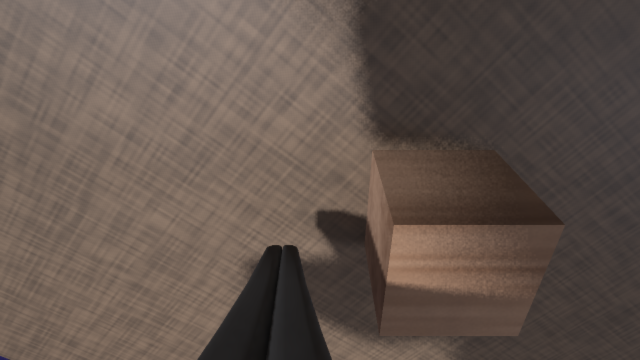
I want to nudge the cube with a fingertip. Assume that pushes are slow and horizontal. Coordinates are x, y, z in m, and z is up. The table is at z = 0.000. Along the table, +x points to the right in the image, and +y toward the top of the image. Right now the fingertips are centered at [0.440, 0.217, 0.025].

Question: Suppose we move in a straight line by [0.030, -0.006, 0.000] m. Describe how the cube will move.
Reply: It slides, and turns counterclockwise by about 10° (seen from above).
